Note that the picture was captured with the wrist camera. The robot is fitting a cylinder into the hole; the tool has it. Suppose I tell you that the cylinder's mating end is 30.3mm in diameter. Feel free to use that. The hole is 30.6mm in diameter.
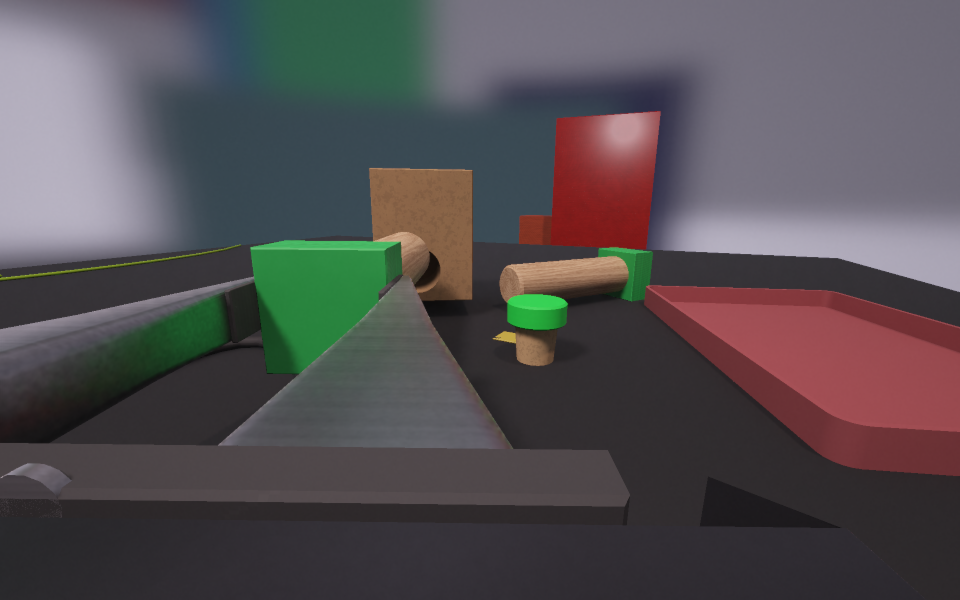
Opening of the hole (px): [417, 270]
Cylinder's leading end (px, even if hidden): [405, 256]
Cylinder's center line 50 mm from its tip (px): [386, 270]
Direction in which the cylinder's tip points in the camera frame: [0.01, -0.24, 0.97]

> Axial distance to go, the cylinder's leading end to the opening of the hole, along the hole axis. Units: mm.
Unclear from nearly end-on: roughly 4 to 32 mm. A look from the side would settle it.
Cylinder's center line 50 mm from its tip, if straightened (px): [400, 269]
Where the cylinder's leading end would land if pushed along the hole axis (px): [406, 253]

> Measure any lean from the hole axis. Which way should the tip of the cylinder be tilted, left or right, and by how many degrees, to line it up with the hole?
Left, 8 degrees

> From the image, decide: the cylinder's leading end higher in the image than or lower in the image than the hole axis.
Higher

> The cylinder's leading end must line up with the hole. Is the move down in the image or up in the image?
Down
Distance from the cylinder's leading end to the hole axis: 13 mm
